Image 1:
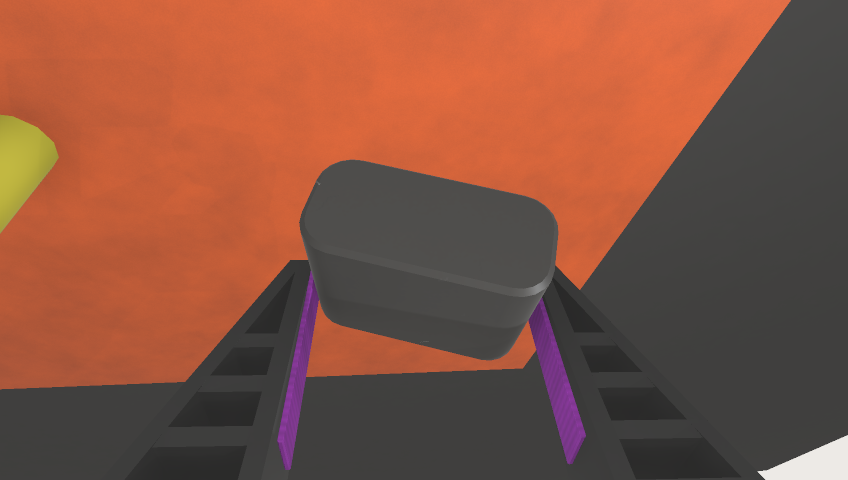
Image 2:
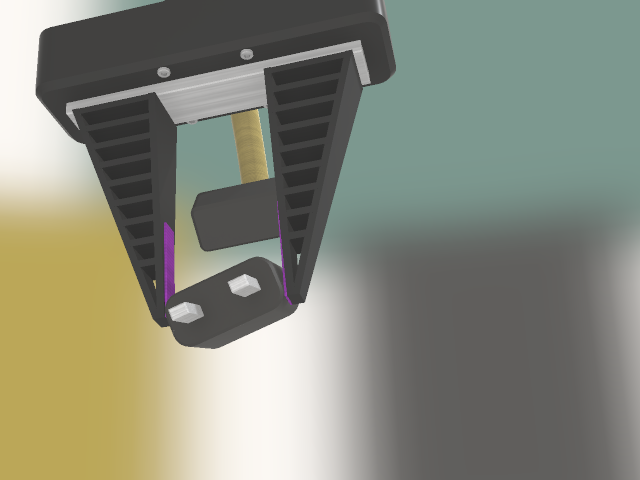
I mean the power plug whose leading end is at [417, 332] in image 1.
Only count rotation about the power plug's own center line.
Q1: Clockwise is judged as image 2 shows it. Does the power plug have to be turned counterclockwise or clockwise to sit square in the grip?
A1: clockwise
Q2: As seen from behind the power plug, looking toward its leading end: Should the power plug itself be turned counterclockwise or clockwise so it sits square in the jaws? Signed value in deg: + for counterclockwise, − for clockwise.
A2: 15
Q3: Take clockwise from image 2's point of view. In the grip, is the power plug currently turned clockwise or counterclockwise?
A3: counterclockwise
